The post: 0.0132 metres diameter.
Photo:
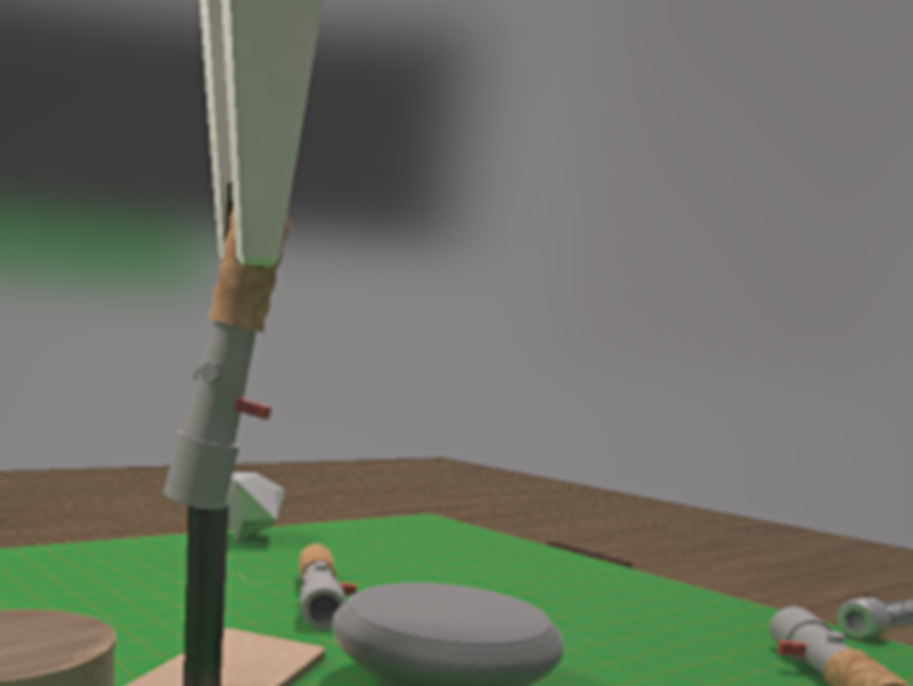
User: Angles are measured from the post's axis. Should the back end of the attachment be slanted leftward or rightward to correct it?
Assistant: It should be slanted leftward.
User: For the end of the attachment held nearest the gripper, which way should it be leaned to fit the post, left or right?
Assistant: left
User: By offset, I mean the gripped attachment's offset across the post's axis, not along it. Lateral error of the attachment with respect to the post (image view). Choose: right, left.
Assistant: Left
